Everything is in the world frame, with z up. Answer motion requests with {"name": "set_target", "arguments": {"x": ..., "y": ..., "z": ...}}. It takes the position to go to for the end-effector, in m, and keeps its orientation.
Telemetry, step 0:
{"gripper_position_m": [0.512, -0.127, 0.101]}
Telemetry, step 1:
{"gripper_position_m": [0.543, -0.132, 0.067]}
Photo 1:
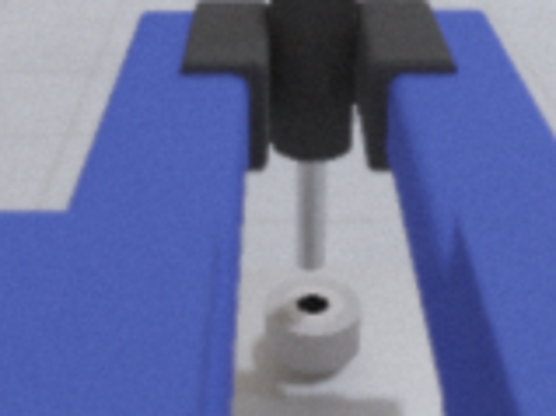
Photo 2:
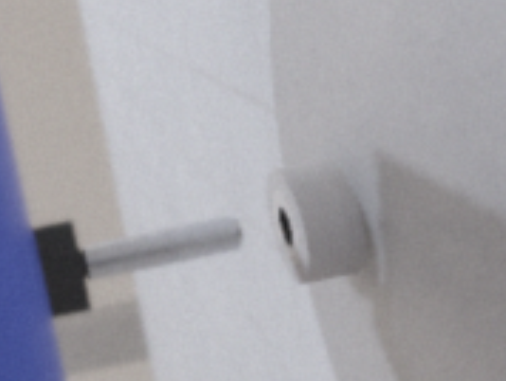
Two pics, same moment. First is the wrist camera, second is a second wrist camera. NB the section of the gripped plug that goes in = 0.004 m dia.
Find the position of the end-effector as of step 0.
[0.512, -0.127, 0.101]
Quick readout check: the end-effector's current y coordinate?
-0.132
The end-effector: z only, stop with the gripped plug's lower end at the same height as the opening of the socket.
{"name": "set_target", "arguments": {"x": 0.543, "y": -0.132, "z": 0.062}}
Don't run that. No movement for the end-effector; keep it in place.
{"name": "set_target", "arguments": {"x": 0.543, "y": -0.132, "z": 0.067}}
